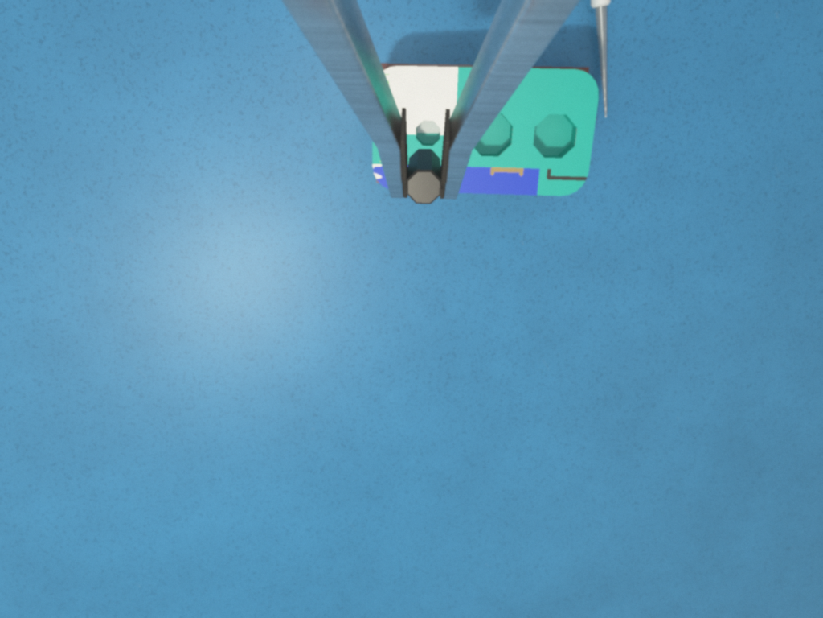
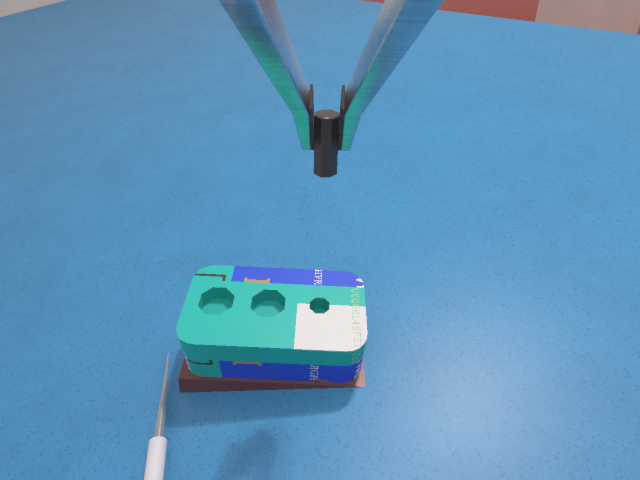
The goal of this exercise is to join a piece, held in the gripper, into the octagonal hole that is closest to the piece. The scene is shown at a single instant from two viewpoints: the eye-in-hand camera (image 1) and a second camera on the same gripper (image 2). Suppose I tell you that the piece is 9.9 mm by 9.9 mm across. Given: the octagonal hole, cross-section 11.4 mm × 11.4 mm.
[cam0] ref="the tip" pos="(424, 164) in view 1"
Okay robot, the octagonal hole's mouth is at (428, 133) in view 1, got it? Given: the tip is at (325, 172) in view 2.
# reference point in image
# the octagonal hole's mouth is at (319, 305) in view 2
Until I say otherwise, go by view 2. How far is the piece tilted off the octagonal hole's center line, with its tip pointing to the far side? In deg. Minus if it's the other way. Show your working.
If it were straight, the piece would be seen about 56° from end-on
It's seen about 63° from end-on
Its rear end leans 63 - 56 = 7° to the far side, so its tip points to the near side
Answer: -7

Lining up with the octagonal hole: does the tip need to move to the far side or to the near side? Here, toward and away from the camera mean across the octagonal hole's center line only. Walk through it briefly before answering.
Tip at (325, 172), octagonal hole at (319, 305)
Gap along the axis ≈ 88.6 mm
Pushed straight in, it lands at (317, 302)
Its miss has a component of 3.2 px to the far side
Scale that way ≈ 1.4 px/mm
Offset = 3.2 / 1.4 = 2.3 mm
Answer: Near side
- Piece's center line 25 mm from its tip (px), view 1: (423, 186)
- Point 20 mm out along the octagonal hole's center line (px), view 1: (426, 137)
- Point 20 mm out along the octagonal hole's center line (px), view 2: (321, 282)
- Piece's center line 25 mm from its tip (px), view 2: (326, 115)
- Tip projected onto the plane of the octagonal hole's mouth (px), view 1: (430, 138)
